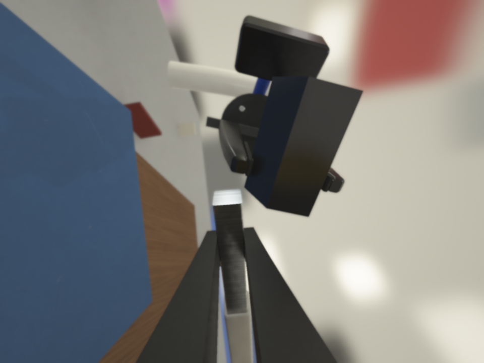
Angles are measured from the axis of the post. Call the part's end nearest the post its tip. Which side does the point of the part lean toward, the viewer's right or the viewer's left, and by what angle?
The viewer's left, 16°

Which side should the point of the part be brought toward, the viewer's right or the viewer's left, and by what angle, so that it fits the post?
The viewer's right, 16°

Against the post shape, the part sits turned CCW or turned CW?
CW

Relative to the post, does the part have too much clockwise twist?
Yes.

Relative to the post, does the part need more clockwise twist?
No.

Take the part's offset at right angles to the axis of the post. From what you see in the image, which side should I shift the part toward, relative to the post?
The left

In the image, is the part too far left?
No

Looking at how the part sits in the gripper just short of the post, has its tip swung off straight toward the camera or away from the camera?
Its tip has swung 4° toward the camera.

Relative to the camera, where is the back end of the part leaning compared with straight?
Away from the camera

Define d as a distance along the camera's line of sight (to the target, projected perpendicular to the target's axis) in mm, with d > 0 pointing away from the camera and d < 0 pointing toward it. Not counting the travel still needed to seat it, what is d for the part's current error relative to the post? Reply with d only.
-6.8
